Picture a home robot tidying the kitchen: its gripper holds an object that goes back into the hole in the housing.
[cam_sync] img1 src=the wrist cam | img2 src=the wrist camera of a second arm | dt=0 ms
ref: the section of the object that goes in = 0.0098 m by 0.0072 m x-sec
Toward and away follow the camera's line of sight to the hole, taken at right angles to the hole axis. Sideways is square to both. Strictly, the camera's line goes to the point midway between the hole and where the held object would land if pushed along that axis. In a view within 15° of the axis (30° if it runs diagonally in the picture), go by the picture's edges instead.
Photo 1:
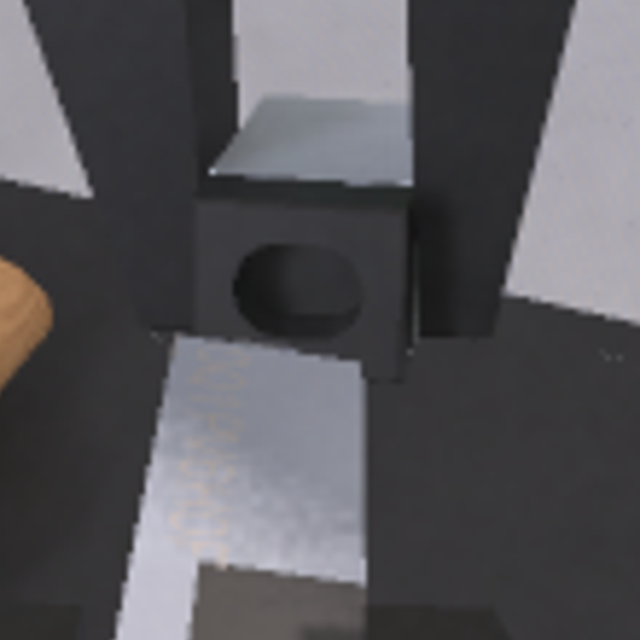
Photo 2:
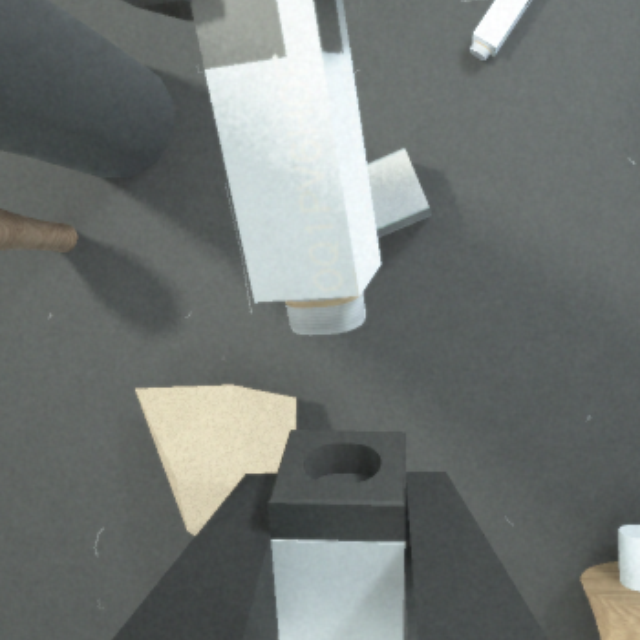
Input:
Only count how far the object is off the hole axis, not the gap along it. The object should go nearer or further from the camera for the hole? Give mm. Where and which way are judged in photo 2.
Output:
Further, 1.7 mm.
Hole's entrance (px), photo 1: (298, 292)
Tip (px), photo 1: (259, 386)
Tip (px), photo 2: (328, 323)
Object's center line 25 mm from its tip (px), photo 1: (239, 588)
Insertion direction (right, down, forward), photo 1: [0.12, -0.19, 0.97]

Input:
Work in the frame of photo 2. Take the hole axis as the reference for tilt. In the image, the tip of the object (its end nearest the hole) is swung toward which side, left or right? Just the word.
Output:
right

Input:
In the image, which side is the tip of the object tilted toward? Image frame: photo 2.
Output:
Right
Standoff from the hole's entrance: 23.2 mm

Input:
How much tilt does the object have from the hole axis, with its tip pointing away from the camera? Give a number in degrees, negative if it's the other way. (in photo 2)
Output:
-4

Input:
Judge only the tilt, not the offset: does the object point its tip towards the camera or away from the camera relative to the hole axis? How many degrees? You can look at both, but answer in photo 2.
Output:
Towards, 4°
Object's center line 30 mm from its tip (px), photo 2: (285, 79)
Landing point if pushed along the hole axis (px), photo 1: (310, 272)

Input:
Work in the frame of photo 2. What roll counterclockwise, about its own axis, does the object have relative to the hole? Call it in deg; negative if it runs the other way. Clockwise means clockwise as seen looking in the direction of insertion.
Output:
-9

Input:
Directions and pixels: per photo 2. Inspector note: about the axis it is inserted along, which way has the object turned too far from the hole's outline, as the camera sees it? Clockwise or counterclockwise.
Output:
clockwise
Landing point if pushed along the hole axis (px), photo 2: (333, 471)
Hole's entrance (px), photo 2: (342, 462)
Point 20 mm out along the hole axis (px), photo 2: (339, 338)

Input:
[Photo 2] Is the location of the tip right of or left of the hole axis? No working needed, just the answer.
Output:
Left

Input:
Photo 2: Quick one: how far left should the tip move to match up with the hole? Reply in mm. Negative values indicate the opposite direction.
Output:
-1.3

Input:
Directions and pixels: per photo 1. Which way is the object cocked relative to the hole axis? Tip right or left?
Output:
Left

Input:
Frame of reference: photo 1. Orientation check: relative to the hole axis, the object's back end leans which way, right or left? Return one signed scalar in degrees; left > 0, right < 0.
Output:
-9

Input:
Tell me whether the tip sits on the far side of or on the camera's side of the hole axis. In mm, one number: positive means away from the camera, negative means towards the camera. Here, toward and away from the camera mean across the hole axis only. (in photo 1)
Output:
-2.1

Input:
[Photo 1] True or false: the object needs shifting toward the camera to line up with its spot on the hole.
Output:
False
